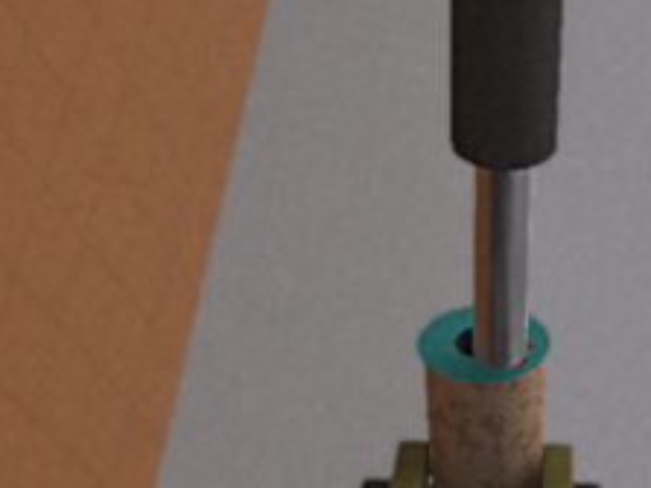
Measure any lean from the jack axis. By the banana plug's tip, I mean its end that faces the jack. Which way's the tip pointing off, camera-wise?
Away from the camera.

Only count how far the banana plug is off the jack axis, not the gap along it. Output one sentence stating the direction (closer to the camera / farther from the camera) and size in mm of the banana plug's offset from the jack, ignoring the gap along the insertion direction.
The banana plug is 3 mm closer to the camera.

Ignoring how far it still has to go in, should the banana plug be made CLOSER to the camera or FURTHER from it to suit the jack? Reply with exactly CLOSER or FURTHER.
FURTHER

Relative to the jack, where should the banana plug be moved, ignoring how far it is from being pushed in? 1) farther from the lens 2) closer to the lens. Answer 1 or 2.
1

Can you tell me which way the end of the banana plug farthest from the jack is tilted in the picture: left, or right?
Right

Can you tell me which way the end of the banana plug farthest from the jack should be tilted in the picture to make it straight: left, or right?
Left

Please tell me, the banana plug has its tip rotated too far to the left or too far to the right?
Too far to the left.

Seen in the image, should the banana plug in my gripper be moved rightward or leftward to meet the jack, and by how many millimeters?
Leftward, 1 mm

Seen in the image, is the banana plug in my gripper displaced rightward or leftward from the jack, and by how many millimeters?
Rightward, 1 mm
